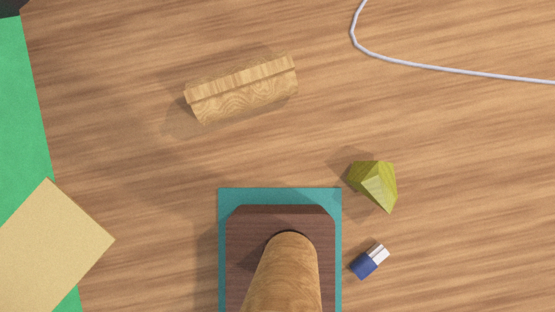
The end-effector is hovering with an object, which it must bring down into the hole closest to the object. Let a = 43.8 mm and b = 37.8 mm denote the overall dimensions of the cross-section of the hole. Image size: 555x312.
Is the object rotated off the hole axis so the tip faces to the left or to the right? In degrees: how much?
7° right

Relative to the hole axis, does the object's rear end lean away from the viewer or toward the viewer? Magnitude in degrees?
1° away

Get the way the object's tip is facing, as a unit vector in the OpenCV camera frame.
[0.12, -0.04, 0.99]

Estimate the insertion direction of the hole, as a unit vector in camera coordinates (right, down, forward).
[0.00, 0.00, 1.00]

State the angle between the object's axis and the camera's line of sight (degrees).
25

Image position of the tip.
[290, 258]

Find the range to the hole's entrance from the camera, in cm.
19.8 cm

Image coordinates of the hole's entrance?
[288, 255]

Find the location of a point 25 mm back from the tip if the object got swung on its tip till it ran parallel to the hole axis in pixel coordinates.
[292, 275]

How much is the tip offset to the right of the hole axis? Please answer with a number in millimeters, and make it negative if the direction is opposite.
1.0

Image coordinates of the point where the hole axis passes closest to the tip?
[289, 261]

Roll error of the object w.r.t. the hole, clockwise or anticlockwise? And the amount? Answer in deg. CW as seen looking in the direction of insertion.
0°

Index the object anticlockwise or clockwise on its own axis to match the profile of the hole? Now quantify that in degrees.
0°

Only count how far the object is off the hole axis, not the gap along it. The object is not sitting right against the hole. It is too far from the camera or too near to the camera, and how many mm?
Too near to the camera, by 2.1 mm.

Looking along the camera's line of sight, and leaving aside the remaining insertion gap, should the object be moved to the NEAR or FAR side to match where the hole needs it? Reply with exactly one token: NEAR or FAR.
FAR
